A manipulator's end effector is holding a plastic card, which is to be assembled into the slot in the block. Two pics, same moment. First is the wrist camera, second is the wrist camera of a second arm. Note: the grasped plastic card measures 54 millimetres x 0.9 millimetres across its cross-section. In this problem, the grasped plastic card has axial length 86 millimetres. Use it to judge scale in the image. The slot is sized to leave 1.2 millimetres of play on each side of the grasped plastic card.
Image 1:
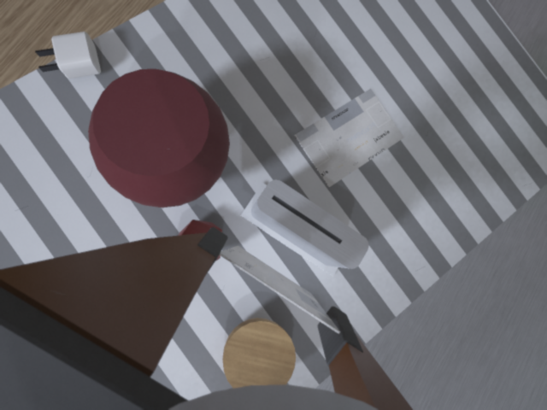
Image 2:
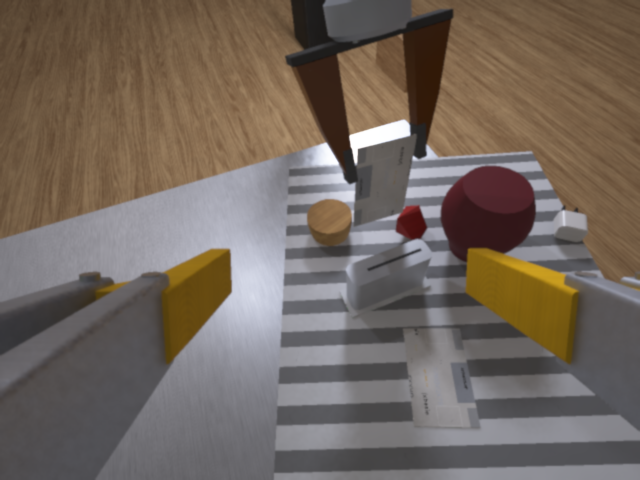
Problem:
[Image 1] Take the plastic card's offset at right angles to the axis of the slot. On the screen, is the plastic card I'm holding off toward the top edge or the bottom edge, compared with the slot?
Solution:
bottom
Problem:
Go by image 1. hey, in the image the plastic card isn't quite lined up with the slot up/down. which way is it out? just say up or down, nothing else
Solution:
down
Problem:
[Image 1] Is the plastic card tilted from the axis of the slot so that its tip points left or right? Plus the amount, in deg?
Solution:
right, 7°
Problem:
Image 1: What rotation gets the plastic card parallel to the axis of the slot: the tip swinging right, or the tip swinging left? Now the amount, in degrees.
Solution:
left, 7°
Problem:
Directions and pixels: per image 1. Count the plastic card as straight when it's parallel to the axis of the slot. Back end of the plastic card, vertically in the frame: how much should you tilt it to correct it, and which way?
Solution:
3°, up
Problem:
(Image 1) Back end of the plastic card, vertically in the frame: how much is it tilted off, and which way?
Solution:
3°, down
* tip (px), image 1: (274, 270)
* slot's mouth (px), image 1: (307, 219)
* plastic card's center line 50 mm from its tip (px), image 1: (276, 280)
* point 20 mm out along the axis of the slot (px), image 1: (314, 216)
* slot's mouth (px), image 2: (394, 259)
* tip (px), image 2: (378, 219)
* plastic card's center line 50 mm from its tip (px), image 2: (383, 177)
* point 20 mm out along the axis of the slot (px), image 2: (397, 247)
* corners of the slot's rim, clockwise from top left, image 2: (366, 268), (420, 248), (422, 250), (368, 271)
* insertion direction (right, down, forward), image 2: [0.07, 0.59, 0.80]
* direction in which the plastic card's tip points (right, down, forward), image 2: [0.03, 0.70, 0.72]
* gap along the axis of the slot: 12.4 mm
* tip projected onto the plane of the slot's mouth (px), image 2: (377, 227)
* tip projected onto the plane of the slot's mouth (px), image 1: (271, 269)
